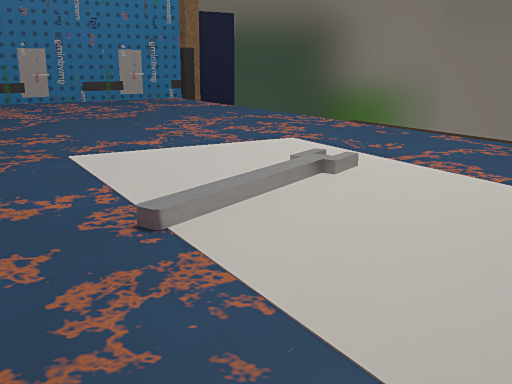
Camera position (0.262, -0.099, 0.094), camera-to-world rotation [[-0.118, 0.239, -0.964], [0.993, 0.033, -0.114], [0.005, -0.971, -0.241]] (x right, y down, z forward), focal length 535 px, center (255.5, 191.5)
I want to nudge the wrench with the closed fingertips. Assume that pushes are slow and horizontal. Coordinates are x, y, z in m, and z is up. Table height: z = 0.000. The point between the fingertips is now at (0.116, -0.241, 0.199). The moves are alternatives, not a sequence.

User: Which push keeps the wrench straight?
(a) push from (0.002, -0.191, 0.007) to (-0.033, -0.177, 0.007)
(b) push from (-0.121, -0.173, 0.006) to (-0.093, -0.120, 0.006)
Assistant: (a)

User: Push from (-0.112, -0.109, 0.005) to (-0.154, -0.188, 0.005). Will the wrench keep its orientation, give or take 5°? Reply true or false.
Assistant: false

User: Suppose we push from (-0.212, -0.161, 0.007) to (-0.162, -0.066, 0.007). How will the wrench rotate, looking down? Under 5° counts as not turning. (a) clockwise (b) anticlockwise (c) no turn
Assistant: a

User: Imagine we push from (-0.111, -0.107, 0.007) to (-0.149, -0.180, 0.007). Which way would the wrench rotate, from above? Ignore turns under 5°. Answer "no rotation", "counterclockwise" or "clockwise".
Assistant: clockwise

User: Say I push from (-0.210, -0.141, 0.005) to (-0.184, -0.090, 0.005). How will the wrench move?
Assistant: It slides, and turns clockwise by about 20° (seen from above).

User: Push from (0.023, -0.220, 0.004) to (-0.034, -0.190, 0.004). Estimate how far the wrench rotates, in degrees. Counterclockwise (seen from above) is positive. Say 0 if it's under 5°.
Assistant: 0
